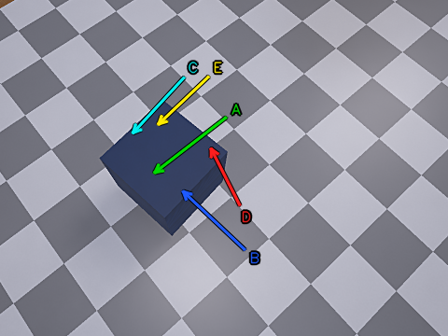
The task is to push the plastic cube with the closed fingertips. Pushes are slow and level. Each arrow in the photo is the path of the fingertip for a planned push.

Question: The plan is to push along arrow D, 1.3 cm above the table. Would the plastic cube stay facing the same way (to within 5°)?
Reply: No
